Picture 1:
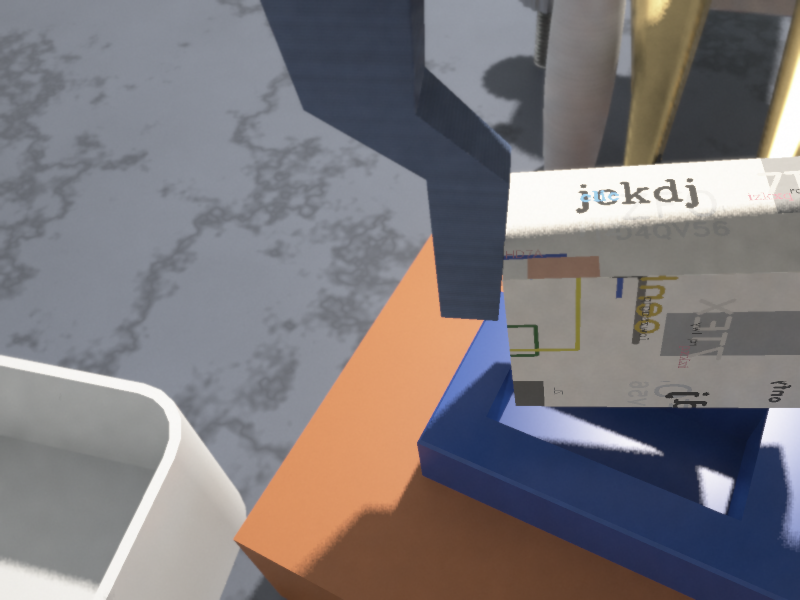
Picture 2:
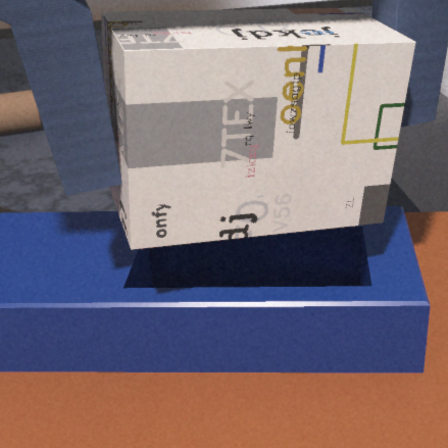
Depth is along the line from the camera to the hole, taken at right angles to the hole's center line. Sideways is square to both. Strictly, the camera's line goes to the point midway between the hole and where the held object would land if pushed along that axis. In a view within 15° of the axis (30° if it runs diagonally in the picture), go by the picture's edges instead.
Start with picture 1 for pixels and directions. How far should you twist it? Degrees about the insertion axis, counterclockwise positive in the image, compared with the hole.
-21.2
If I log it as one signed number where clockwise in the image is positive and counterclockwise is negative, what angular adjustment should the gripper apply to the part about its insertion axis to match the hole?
21.2°
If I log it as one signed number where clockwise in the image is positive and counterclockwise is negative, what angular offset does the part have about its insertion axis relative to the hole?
-21.2°
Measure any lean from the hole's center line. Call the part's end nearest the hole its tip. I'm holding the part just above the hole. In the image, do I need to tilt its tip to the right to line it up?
No
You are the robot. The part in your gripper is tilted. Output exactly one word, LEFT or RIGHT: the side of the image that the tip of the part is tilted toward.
RIGHT
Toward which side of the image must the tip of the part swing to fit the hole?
Left
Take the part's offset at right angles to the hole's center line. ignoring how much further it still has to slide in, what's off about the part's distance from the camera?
it's too far
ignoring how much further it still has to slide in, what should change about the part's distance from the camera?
make it closer
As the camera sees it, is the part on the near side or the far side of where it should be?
the far side
